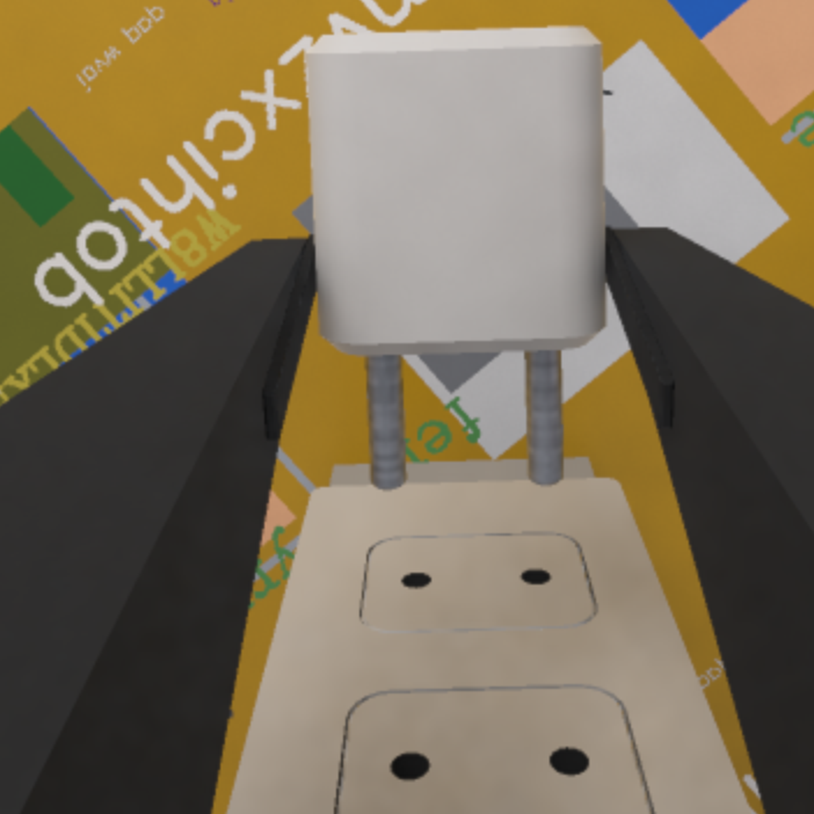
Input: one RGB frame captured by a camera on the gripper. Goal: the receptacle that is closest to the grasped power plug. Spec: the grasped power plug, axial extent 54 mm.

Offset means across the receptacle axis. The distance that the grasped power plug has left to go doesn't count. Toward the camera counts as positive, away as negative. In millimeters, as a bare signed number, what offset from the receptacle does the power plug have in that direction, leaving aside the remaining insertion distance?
-5
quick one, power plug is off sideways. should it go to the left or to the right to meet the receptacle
to the right
